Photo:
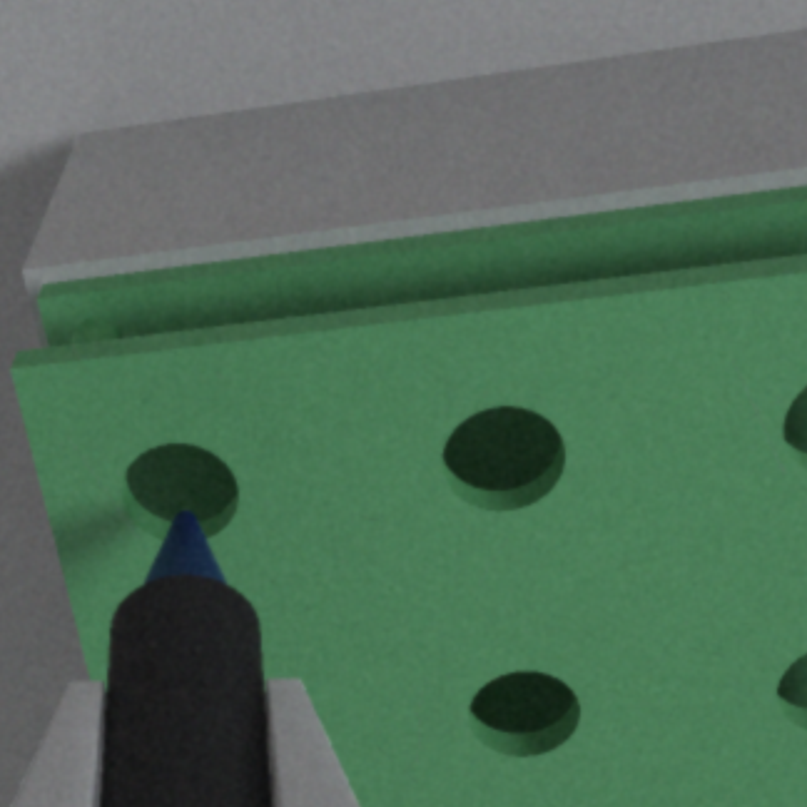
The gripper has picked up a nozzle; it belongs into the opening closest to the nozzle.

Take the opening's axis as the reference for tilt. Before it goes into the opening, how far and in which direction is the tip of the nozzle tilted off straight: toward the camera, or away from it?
3.0° toward the camera

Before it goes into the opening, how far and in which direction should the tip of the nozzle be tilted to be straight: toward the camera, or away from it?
3.0° away from the camera

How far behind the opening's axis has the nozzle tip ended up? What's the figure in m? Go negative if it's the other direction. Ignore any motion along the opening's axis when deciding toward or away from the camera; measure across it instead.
0.000

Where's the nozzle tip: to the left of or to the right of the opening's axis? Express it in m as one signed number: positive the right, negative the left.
0.001

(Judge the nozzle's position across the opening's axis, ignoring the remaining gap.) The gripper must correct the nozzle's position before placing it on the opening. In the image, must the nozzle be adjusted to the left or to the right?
To the left

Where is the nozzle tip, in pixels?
(185, 519)

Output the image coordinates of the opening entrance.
(179, 494)

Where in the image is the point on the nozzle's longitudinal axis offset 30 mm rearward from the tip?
(185, 728)

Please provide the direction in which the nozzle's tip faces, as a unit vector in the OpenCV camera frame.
[0.00, -0.57, 0.82]

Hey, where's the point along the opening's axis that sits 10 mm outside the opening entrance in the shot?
(171, 547)

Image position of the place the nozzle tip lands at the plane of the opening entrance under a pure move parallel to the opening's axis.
(188, 494)
